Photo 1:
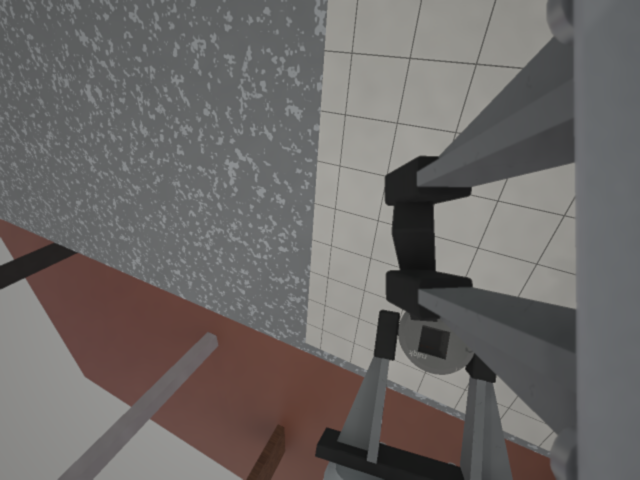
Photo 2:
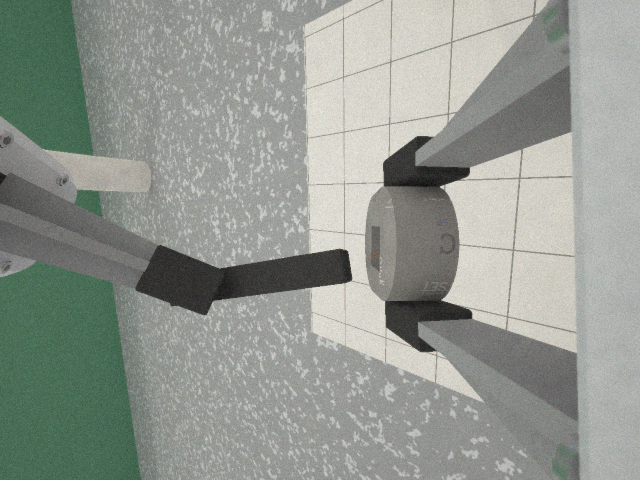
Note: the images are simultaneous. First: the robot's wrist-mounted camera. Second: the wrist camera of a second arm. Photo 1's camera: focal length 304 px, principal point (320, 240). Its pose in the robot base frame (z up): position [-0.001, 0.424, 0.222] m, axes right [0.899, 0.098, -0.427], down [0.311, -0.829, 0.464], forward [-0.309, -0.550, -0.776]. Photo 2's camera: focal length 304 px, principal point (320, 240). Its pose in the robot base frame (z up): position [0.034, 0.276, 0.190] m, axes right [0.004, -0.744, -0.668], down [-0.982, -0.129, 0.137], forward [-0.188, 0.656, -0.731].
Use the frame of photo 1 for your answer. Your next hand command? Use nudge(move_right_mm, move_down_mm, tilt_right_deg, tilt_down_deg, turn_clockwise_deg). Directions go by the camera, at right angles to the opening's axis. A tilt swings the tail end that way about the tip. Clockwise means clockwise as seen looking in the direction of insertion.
nudge(3.3, 13.2, 6, 18, 9)
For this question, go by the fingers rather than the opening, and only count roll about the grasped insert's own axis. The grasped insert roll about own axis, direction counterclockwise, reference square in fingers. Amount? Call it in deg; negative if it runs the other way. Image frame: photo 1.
0
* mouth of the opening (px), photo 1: (433, 341)
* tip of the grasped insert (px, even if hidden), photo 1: (424, 309)
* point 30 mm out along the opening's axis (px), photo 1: (445, 343)
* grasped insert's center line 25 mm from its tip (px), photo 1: (420, 283)
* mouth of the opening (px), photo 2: (375, 247)
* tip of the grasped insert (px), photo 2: (347, 265)
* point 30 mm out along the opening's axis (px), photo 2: (266, 247)
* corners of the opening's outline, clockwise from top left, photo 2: (371, 225), (380, 226), (379, 271), (371, 265)
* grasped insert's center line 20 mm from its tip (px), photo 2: (289, 274)
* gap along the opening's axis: 6.3 mm
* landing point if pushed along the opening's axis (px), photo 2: (367, 265)
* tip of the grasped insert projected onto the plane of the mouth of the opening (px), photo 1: (422, 310)
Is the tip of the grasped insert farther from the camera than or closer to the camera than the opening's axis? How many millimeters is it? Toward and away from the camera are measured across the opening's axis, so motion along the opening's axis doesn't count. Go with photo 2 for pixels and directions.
12.5 mm farther
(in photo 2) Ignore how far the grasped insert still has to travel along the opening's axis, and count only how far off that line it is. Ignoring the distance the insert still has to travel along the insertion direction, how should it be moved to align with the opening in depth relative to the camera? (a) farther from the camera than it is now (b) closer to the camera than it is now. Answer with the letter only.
b
